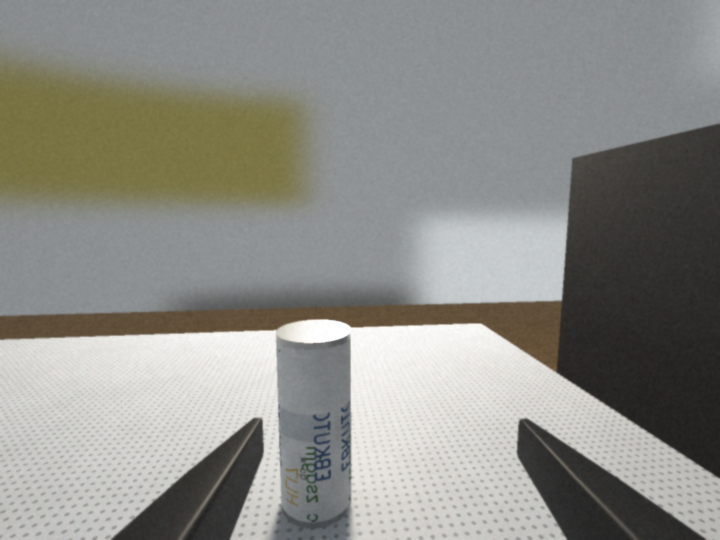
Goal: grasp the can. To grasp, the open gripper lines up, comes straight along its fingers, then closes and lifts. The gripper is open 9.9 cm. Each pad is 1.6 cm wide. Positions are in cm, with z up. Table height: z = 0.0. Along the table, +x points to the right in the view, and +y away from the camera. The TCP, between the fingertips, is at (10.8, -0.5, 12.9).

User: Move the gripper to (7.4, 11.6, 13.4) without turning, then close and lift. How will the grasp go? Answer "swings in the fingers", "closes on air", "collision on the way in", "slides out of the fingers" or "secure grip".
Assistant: secure grip

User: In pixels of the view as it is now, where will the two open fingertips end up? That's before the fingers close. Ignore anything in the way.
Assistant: (259, 331) and (399, 331)

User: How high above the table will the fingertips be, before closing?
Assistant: 13.4 cm

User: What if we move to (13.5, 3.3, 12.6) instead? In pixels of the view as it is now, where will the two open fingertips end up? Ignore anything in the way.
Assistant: (338, 397) and (540, 398)

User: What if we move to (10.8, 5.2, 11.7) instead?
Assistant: (290, 395) and (472, 396)

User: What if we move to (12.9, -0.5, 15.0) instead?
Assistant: (316, 384) and (575, 385)

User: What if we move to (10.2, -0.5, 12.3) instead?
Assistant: (248, 449) and (500, 451)
